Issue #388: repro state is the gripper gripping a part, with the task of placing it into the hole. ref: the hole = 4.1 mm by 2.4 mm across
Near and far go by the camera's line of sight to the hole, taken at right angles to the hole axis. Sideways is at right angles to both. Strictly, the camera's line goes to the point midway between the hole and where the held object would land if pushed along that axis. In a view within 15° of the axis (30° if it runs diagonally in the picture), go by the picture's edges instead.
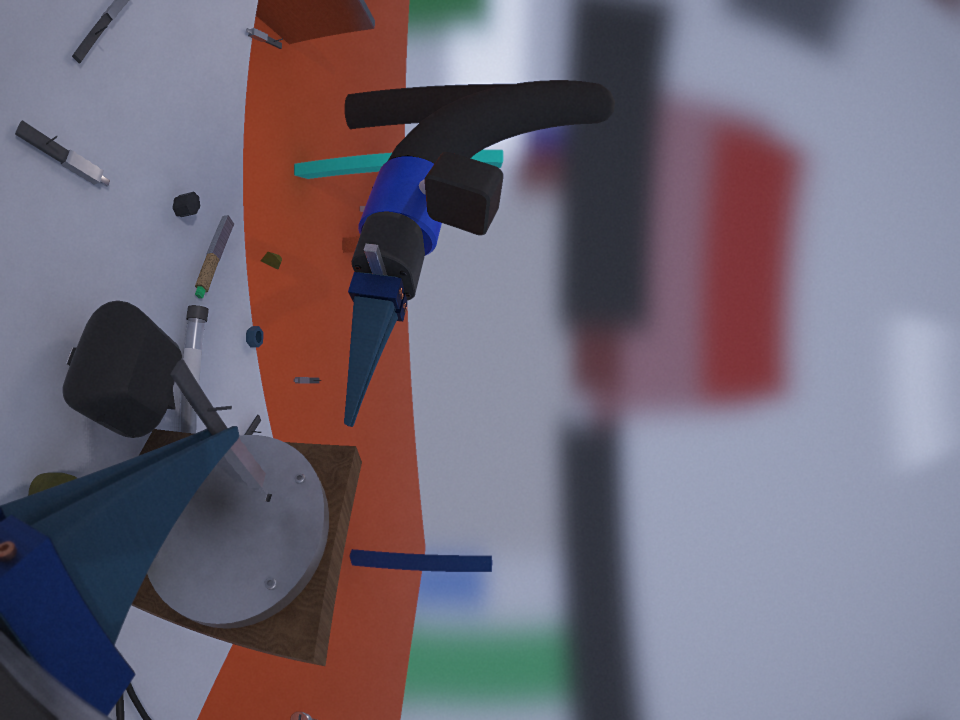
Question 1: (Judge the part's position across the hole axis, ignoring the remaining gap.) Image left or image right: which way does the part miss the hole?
Image right
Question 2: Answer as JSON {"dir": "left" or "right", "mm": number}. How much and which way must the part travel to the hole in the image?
{"dir": "left", "mm": 1.0}
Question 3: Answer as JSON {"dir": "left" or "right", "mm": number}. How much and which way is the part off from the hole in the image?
{"dir": "right", "mm": 1.0}
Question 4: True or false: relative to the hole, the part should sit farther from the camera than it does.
True
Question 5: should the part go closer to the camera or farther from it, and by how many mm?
farther from the camera, 6.3 mm
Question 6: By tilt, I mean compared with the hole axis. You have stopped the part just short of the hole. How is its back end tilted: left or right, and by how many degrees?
Left, 3°
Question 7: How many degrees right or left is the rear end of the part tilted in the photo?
3° left.
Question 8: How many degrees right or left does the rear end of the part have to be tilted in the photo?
3° right.
